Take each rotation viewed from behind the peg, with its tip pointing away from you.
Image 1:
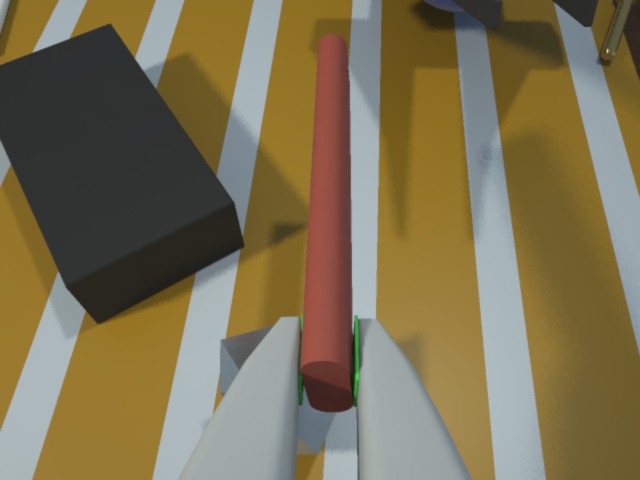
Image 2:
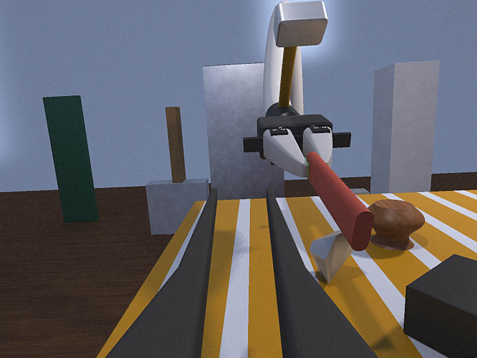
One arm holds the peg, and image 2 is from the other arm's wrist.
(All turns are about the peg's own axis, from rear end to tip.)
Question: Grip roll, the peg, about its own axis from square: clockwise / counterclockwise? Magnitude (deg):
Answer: Counterclockwise, 6 degrees
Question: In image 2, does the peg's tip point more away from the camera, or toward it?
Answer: Toward
